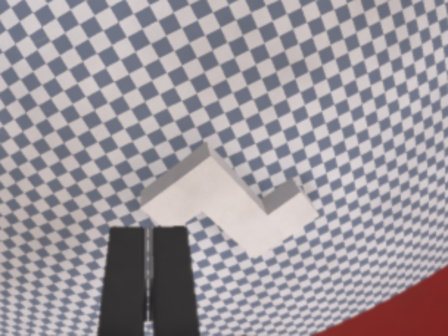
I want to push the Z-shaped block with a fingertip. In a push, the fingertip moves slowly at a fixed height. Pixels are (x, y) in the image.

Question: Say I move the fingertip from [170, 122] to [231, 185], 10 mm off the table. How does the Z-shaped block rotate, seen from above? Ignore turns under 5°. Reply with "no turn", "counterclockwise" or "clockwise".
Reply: clockwise
